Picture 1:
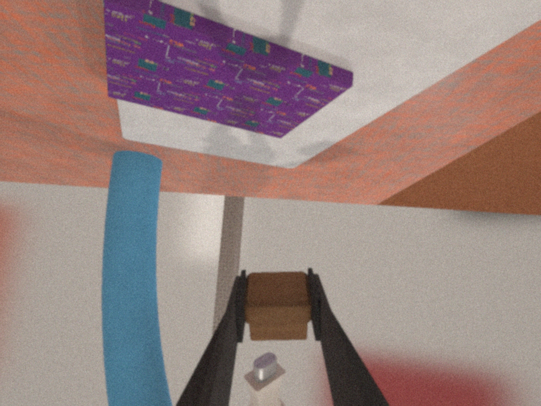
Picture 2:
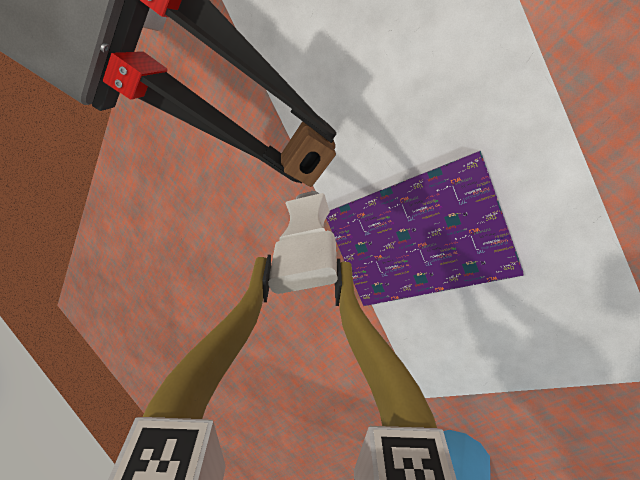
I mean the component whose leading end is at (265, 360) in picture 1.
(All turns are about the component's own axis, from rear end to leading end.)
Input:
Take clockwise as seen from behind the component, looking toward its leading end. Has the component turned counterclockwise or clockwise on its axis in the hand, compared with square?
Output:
Counterclockwise
